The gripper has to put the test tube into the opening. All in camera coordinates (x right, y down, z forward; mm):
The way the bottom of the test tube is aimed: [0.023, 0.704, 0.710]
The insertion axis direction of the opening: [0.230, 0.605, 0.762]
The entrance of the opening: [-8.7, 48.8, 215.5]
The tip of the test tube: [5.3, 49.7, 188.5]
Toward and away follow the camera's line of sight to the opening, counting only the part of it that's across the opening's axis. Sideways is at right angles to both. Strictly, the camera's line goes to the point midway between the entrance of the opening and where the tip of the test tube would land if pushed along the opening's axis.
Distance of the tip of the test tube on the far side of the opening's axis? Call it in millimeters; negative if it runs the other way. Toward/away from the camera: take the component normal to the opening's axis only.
-24.0
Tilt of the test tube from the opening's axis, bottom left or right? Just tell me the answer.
Left
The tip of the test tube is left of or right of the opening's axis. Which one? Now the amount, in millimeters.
8.3 mm right
